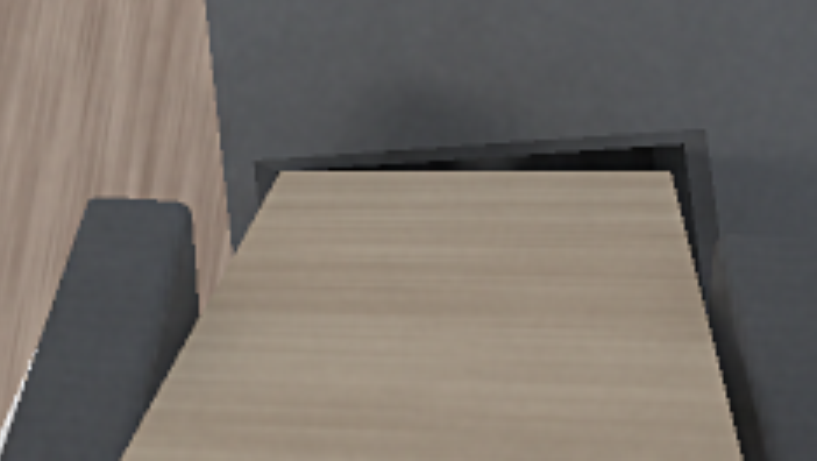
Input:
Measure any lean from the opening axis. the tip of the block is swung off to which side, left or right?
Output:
right
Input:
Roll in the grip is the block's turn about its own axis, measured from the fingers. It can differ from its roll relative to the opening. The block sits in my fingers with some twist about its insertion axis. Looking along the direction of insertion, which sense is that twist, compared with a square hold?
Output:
Counterclockwise
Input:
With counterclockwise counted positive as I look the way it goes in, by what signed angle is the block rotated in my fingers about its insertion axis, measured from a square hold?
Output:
4.6°
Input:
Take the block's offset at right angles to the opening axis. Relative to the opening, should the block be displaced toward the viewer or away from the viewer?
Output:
Away from the viewer
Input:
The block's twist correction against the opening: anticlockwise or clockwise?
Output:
The twist correction is anticlockwise.
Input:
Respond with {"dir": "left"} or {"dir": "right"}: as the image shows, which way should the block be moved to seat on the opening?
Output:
{"dir": "right"}
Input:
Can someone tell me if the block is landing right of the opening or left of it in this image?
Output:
It's landing left of it.
